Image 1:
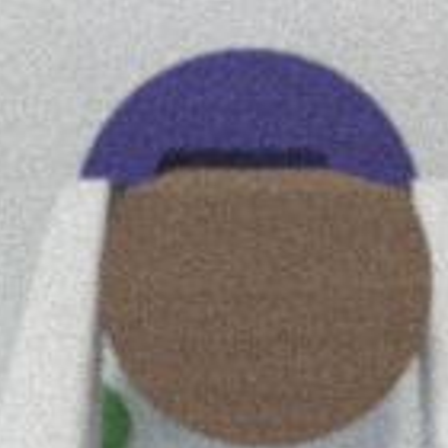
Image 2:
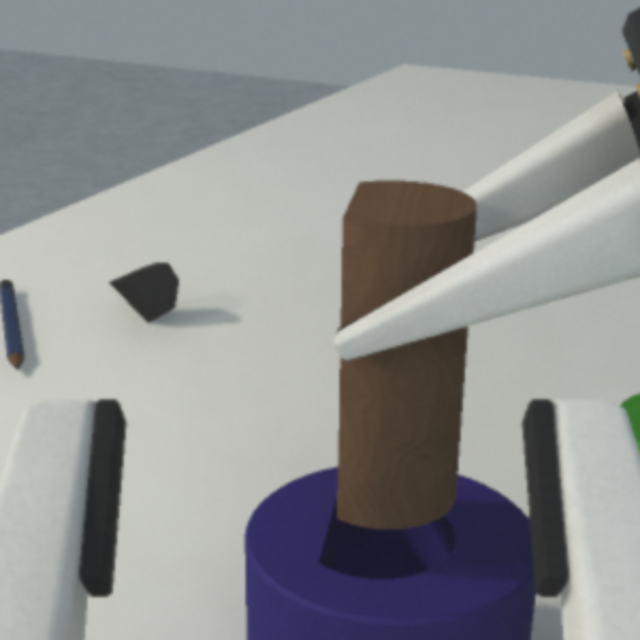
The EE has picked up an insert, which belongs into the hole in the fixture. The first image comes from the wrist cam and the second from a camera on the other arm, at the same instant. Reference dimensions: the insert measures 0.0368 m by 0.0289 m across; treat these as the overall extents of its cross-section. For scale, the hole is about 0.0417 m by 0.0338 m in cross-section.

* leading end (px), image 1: (251, 221)
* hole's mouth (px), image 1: (242, 208)
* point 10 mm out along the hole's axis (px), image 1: (243, 212)
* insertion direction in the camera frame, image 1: [-0.03, -0.08, 1.00]
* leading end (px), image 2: (385, 491)
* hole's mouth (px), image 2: (376, 533)
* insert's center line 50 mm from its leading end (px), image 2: (392, 311)
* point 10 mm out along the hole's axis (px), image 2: (377, 501)
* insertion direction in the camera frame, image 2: [-0.01, 0.89, 0.46]
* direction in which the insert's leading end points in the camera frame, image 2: [-0.01, 0.89, 0.46]
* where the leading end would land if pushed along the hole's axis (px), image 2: (383, 531)
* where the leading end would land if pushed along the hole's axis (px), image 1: (250, 216)
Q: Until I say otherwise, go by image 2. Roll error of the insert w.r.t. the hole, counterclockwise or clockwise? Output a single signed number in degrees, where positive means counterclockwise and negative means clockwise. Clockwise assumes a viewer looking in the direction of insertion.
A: 0
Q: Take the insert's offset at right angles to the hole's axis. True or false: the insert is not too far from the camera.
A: False
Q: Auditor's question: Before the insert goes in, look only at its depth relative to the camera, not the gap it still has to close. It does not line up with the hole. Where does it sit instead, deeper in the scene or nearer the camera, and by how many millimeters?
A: Deeper in the scene, 1 mm
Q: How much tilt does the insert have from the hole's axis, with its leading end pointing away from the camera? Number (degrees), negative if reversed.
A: 0
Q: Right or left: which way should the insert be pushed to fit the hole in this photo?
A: It should be pushed to the left.
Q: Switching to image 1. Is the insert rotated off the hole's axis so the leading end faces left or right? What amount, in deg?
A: 0°
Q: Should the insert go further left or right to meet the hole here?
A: left
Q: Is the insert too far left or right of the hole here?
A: right
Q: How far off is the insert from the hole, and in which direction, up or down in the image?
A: 2 mm down
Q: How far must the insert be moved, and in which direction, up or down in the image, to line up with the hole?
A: 2 mm up
